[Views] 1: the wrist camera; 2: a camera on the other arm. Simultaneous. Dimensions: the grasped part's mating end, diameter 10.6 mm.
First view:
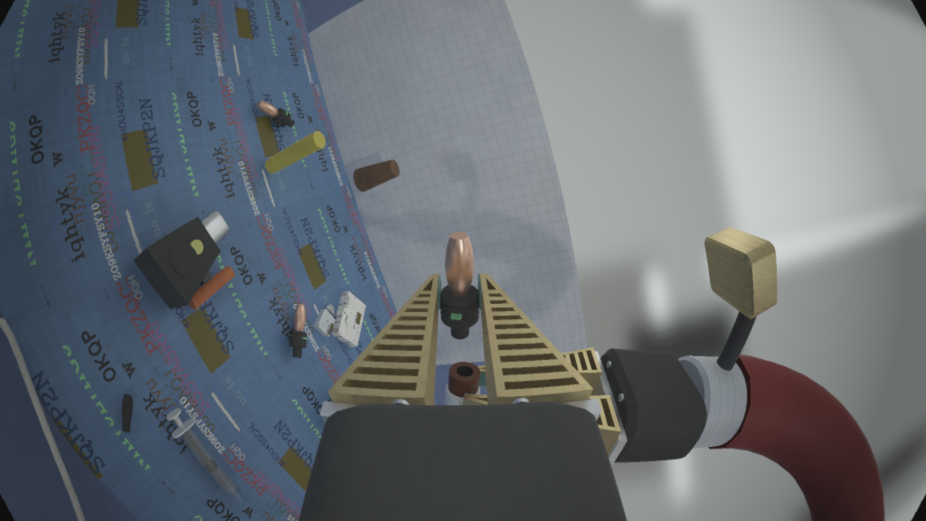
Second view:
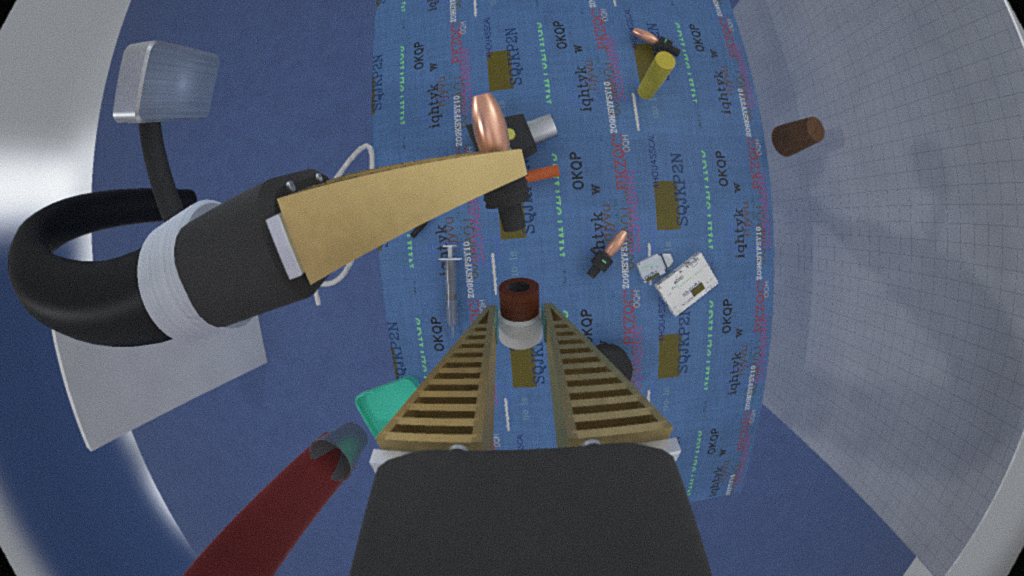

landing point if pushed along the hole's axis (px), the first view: (456, 370)

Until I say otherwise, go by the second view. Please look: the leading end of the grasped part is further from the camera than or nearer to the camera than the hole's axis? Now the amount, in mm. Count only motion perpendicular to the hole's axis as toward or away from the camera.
further, 5.0 mm

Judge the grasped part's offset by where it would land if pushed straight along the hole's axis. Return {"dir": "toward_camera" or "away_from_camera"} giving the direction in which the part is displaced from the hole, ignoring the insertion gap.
{"dir": "away_from_camera"}
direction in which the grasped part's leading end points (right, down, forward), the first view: [0.00, 0.87, 0.49]
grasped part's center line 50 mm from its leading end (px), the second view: (488, 121)

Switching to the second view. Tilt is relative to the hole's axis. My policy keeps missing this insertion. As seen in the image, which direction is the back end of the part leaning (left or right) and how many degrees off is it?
Left, 10 degrees

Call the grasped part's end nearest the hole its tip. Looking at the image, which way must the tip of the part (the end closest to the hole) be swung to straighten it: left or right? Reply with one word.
left
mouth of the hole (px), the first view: (464, 371)
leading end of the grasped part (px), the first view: (460, 333)
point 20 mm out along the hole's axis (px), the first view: (467, 345)
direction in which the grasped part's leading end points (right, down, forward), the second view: [0.23, 0.88, 0.42]

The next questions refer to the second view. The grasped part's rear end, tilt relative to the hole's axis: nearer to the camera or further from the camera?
further
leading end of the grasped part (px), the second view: (514, 228)
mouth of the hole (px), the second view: (518, 286)
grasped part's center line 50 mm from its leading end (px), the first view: (459, 257)
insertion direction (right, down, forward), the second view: [0.05, 0.88, 0.47]
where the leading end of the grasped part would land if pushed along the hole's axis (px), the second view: (517, 282)

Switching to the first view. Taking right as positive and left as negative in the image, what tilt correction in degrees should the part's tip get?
-4°

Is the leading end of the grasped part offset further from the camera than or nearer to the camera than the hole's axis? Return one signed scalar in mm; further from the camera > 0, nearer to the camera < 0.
-0.3
